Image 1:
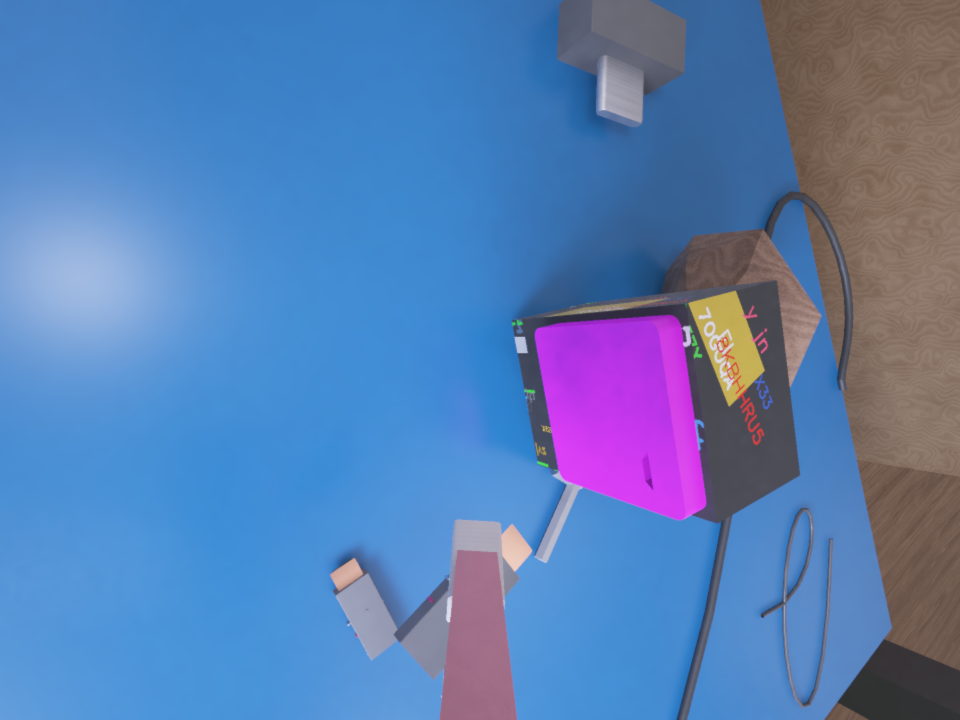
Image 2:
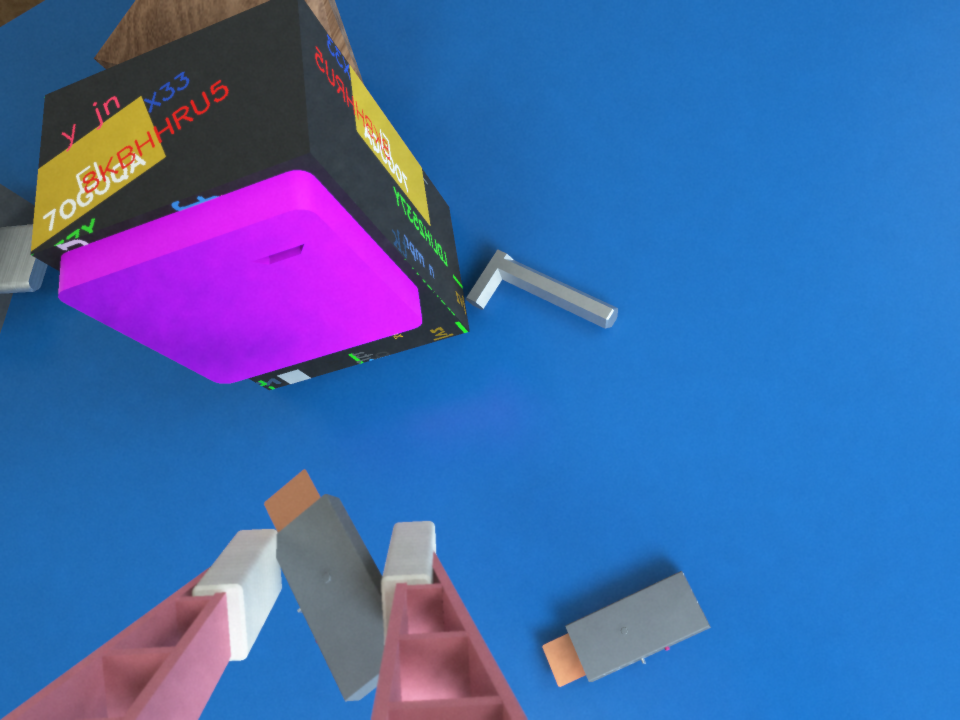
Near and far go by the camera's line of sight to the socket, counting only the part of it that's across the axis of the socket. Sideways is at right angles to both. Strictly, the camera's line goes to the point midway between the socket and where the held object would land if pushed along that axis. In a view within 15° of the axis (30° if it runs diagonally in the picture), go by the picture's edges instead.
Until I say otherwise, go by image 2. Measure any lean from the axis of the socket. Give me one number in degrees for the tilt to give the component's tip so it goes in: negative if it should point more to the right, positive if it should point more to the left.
-20°
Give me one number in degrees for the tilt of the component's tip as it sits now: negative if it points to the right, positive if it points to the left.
+20°
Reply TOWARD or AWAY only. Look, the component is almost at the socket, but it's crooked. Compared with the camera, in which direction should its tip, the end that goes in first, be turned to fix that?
TOWARD
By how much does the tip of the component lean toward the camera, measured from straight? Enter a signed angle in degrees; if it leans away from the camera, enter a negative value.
-14°
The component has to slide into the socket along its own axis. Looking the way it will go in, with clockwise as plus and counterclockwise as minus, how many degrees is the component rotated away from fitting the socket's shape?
-4°
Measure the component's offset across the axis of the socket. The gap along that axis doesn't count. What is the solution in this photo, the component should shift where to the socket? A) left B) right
B
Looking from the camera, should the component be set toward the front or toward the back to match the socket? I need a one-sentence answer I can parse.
It should be set toward the back.
